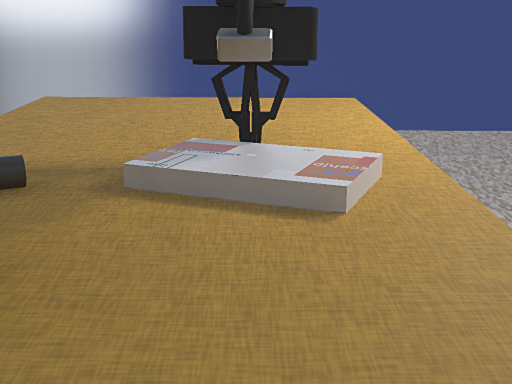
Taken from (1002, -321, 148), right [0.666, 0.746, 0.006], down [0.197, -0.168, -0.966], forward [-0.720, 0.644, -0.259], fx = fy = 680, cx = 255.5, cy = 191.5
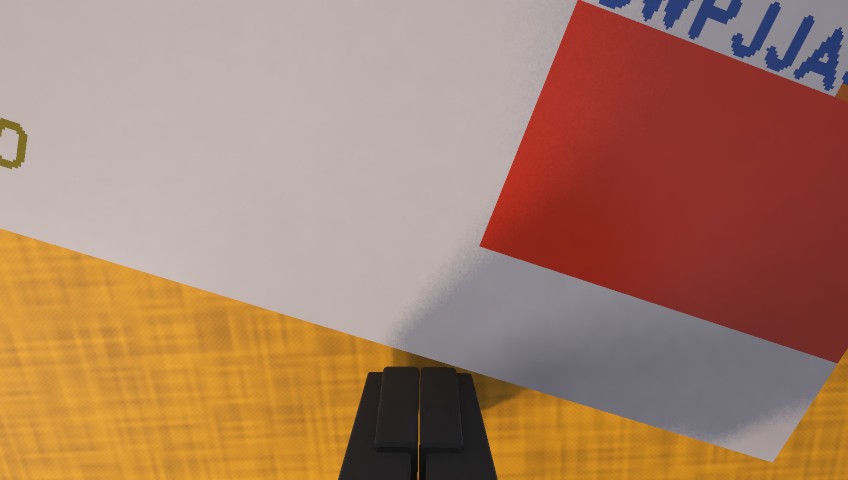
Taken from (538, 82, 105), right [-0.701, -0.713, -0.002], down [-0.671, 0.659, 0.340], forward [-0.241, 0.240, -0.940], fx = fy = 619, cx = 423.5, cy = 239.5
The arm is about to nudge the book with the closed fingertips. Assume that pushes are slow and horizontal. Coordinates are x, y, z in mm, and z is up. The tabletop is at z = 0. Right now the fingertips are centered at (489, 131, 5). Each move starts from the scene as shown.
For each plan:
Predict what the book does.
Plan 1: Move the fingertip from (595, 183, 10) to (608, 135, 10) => It slides, and turns clockwise by about 15° (seen from above).
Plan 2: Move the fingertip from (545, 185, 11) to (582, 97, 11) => It slides, and turns clockwise by about 15° (seen from above).
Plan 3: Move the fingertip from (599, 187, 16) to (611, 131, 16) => It slides, and turns clockwise by about 15° (seen from above).
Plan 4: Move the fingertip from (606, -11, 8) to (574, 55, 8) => It slides along with almost no turn.
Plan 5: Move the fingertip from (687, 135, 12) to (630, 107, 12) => It slides along with almost no turn.
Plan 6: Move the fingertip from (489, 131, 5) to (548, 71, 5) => It slides, and turns counterclockwise by about 15° (seen from above).
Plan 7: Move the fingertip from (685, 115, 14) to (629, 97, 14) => It slides along with almost no turn.
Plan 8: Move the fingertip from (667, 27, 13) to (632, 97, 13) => It slides, and turns counterclockwise by about 25° (seen from above).
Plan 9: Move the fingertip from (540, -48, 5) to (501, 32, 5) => It slides, and turns clockwise by about 25° (seen from above).
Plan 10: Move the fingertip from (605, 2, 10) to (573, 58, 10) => It slides along with almost no turn.
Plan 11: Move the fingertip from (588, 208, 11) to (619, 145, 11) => It slides, and turns clockwise by about 15° (seen from above).
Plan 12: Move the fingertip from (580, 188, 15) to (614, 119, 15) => It slides, and turns clockwise by about 20° (seen from above).
